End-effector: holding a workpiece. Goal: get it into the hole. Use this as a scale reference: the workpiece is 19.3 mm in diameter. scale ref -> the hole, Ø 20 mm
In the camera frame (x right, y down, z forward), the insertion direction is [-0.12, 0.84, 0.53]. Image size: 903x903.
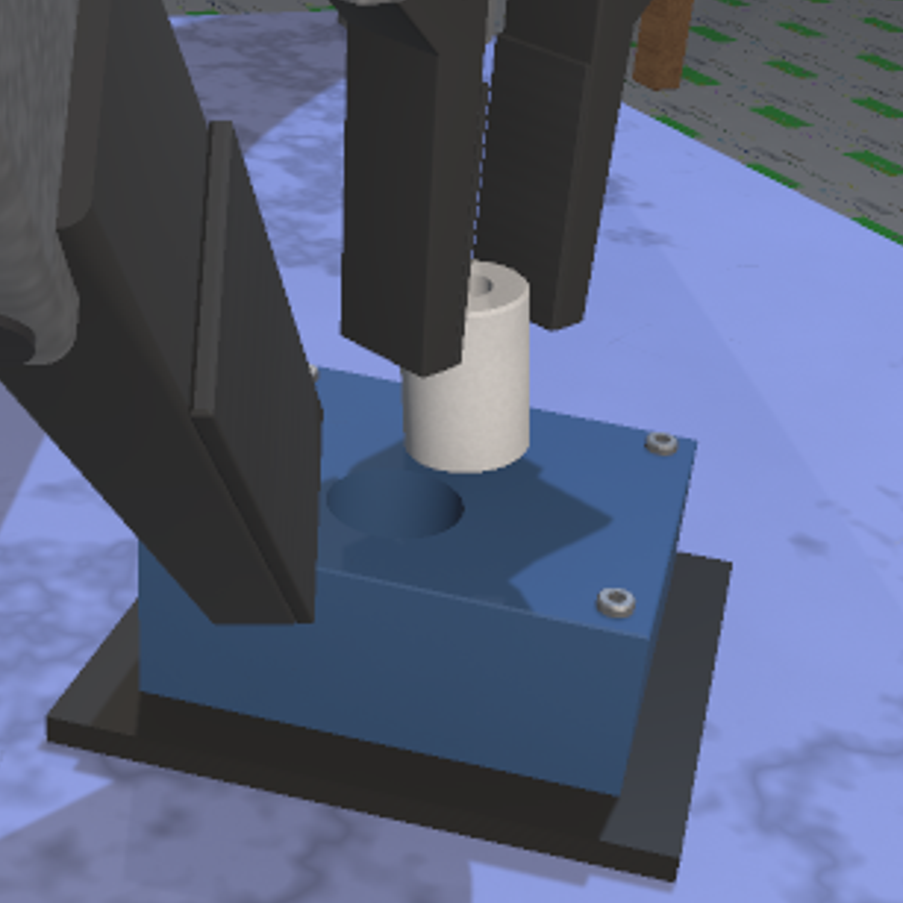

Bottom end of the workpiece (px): (467, 440)
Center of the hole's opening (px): (395, 502)
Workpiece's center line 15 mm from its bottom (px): (464, 352)
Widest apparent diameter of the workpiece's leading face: 125 px
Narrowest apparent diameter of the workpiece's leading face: 62 px
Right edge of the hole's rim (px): (464, 509)
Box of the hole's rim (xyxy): [326, 468, 463, 539]
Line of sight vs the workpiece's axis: 60 deg
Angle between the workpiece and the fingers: 7 deg
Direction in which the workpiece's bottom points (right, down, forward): [0.00, 0.83, 0.56]
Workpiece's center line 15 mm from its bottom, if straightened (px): (476, 351)
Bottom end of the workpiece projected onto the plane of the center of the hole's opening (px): (465, 453)
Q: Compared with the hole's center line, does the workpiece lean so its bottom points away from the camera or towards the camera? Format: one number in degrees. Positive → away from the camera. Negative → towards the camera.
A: 2
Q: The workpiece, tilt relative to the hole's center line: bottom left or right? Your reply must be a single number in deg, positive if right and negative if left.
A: 7
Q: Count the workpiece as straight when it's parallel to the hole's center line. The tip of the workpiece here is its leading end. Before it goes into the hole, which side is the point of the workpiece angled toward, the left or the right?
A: It's angled toward the right.
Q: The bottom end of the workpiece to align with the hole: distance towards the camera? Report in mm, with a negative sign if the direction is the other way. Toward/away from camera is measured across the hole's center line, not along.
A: 17
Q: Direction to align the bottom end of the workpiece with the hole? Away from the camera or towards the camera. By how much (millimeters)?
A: Towards, 17 mm
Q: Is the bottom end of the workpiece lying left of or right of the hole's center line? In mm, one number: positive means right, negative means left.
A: 10
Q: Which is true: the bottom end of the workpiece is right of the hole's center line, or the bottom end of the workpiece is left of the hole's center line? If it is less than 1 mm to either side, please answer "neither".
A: Right
